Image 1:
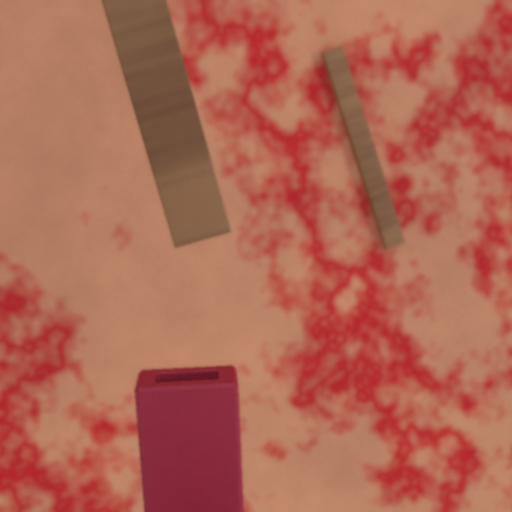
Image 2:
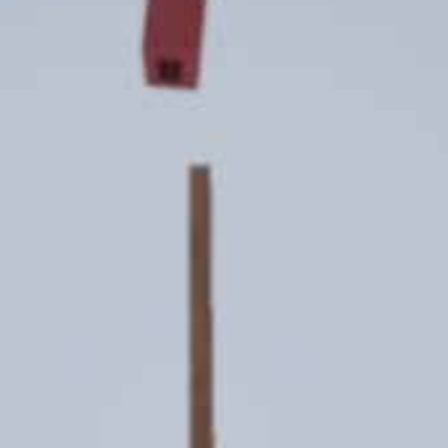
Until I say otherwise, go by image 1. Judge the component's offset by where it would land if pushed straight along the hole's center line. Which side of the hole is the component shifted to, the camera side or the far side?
The far side, 6 mm.
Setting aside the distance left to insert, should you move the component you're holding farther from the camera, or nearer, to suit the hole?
Nearer
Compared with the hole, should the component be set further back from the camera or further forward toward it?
Further forward
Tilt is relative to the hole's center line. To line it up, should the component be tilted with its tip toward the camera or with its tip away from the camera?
Tilt it 6° with its tip away from the camera.
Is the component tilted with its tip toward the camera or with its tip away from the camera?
It's tilted 6° with its tip toward the camera.
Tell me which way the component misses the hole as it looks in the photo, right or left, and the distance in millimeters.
Right, 3 millimeters
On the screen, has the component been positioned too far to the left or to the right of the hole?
It has been positioned too far to the right.
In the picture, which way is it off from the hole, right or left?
right
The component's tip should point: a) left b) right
a
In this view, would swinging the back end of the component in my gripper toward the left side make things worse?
Yes
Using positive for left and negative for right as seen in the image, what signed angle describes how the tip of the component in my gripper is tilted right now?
-13°
